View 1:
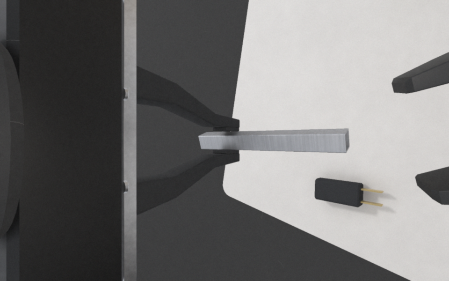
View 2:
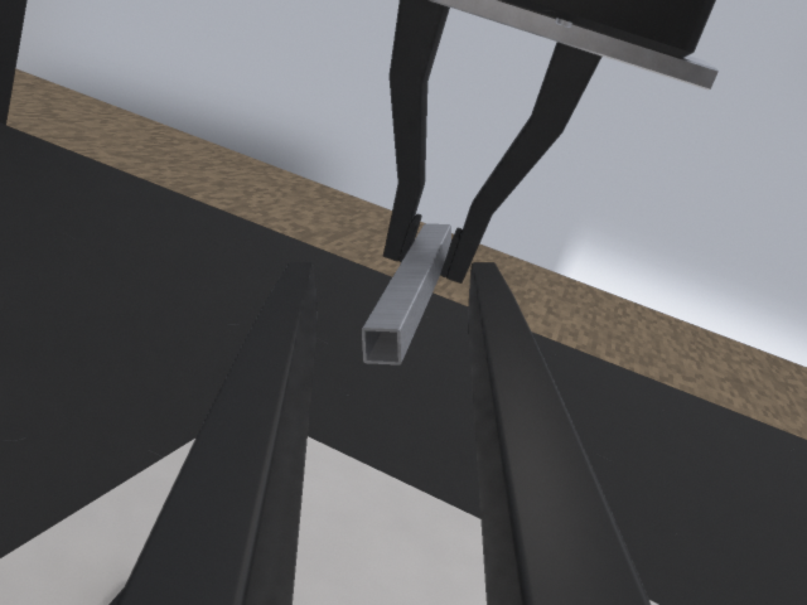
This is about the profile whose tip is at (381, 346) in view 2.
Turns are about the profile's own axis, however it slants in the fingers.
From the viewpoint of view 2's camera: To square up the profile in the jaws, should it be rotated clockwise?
yes
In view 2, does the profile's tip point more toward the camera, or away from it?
toward
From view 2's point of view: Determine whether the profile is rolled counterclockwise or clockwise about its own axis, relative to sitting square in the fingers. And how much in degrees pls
counterclockwise, 18°
